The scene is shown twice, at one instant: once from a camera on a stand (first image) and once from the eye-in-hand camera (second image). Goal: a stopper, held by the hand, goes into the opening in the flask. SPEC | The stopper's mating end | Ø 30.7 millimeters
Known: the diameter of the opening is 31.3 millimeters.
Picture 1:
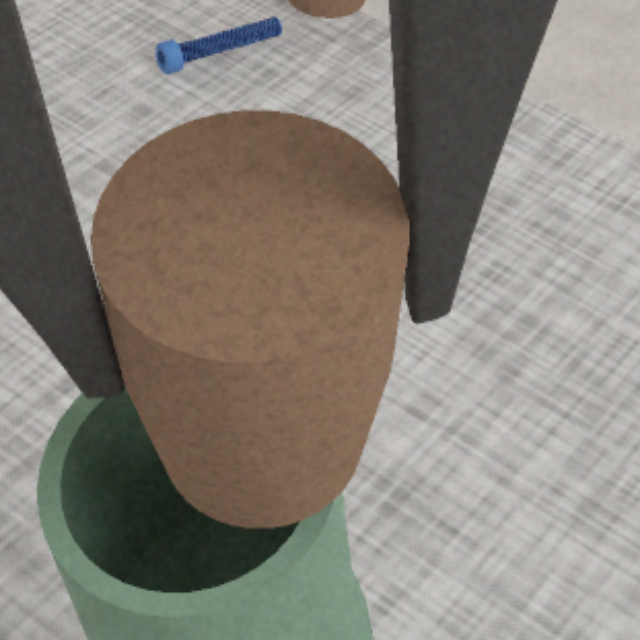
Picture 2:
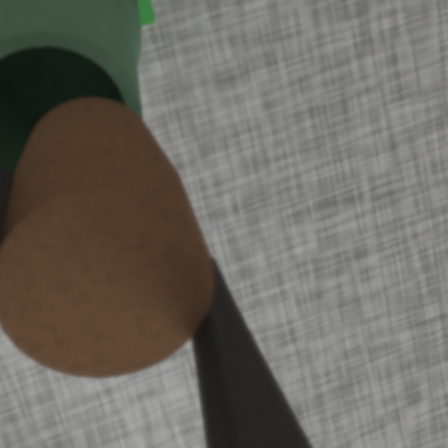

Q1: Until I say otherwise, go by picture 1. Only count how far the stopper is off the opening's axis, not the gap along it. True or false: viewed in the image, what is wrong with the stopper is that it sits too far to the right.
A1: True
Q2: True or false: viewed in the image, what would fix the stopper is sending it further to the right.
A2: False
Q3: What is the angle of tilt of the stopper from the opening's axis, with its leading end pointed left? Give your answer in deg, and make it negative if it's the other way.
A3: 4
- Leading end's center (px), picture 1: [262, 436]
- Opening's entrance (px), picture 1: [187, 471]
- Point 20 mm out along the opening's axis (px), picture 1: [165, 384]
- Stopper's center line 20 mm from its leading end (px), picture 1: [257, 342]
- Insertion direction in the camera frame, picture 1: [0.05, 0.67, 0.74]
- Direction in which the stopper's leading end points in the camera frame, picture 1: [-0.02, 0.68, 0.73]
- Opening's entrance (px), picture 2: [46, 123]
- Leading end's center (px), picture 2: [90, 156]
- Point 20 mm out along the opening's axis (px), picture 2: [39, 170]
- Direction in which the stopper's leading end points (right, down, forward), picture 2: [-0.06, -0.35, 0.93]
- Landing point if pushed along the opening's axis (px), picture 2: [91, 145]
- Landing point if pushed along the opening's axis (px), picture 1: [266, 456]
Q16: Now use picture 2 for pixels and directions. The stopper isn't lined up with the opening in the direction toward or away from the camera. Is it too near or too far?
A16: Too far
